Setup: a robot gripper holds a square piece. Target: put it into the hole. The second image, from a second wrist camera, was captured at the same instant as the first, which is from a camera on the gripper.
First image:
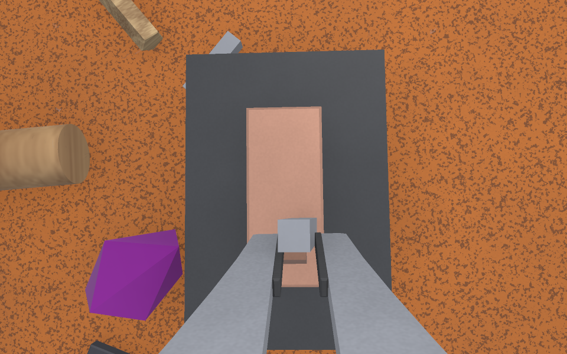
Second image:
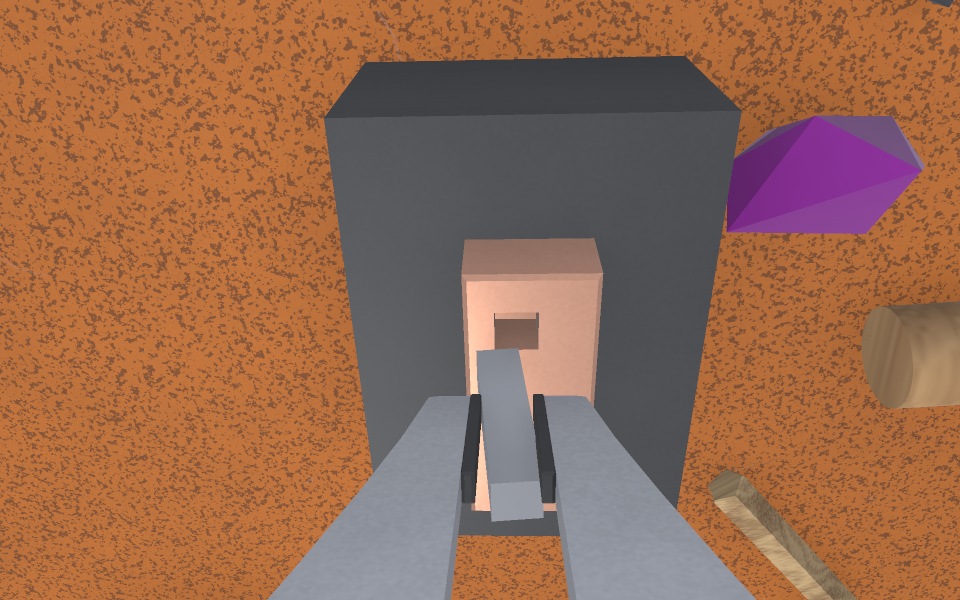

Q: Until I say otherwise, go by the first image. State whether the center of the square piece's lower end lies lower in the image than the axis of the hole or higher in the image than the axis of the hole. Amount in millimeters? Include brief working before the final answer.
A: Tip at (304, 230), hole at (293, 251)
Gap along the axis ≈ 1.4 mm
Pushed straight in, it lands at (304, 229)
Its miss has a component of 21.3 px up in the image
Scale that way ≈ 3.33 px/mm
Offset = 21.3 / 3.33 = 6.4 mm
So: Higher, 6.4 mm
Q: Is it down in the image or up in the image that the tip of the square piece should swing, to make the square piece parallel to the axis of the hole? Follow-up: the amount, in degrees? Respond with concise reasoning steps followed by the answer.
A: Tip at (304, 230)
30 mm back along its center line: (294, 235)
If it were straight, that would be at (306, 236)
The difference has a component of 1.1 px up in the image
At about 4.41 px/mm, that's 1.1 / 4.41 = 0.2 mm
Its back end leans asin(0.2 / 30) = 0° that way
So: 0 degrees
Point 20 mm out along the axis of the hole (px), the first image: (292, 258)
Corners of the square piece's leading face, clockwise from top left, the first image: (292, 217), (316, 217), (317, 242), (292, 242)
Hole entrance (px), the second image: (516, 331)
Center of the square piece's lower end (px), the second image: (497, 366)
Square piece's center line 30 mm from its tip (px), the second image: (516, 494)
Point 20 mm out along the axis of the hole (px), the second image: (519, 405)
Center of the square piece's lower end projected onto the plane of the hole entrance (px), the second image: (497, 361)
